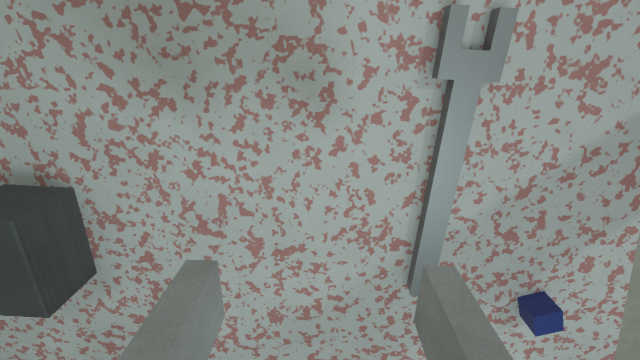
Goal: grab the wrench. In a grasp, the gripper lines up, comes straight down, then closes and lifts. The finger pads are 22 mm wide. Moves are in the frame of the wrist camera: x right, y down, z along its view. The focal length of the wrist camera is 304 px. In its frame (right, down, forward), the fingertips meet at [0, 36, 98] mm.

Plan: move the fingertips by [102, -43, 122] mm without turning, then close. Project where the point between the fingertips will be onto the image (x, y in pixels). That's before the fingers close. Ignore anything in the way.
[460, 170]

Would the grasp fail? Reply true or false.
false

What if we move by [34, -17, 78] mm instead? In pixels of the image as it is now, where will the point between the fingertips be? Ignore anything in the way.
[378, 212]

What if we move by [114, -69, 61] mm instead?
[538, 115]

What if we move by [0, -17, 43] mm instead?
[319, 220]

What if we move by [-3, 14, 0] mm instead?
[311, 333]

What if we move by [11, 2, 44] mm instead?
[342, 260]

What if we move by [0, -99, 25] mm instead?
[319, 23]

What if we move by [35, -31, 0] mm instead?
[426, 192]
